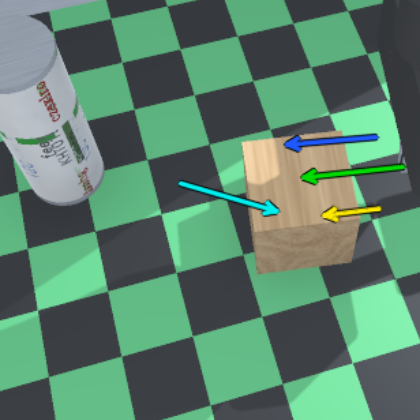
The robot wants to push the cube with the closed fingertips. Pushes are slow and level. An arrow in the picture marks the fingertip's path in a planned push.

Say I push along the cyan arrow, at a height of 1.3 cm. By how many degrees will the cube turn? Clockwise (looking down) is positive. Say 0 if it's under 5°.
0

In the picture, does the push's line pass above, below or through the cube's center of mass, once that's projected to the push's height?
Through it

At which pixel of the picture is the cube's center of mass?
(298, 204)

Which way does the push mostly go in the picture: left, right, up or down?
right

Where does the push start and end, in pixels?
From (180, 183) to (276, 211)
